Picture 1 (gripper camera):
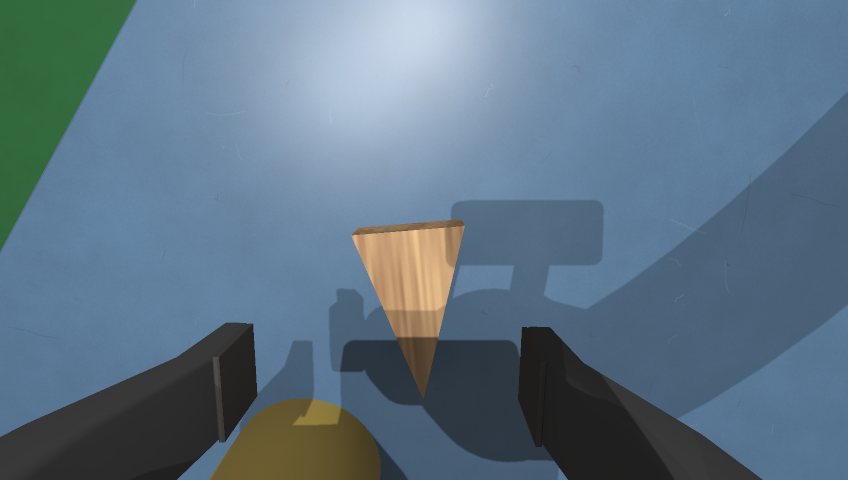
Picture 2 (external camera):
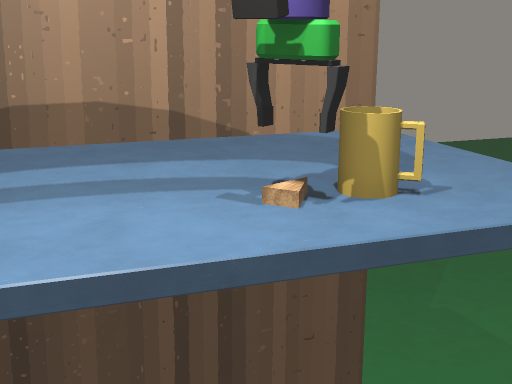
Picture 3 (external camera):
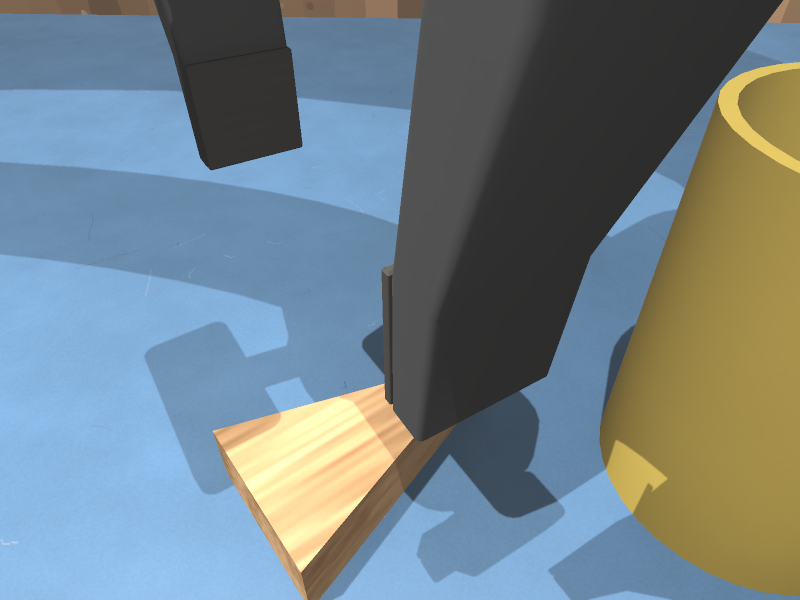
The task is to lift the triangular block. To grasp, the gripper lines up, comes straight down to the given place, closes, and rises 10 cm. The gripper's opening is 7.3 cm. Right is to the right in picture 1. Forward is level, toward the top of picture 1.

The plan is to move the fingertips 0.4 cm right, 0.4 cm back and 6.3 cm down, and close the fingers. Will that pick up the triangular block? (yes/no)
no

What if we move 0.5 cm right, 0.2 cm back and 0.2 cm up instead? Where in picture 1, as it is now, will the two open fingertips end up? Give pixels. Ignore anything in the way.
(270, 371) and (538, 374)

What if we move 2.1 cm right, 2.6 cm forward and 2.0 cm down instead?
(340, 253) and (576, 256)

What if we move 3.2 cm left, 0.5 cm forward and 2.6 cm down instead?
(187, 309) and (407, 312)

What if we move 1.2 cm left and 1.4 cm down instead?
(234, 339) and (472, 343)
